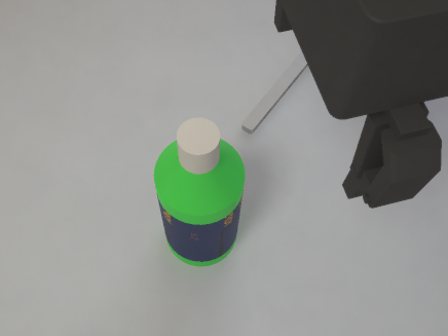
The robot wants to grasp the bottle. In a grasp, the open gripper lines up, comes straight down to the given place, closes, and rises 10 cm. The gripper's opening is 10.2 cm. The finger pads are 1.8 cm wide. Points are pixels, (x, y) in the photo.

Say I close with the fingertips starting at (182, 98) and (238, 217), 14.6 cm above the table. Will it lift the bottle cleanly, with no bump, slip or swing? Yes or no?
Yes
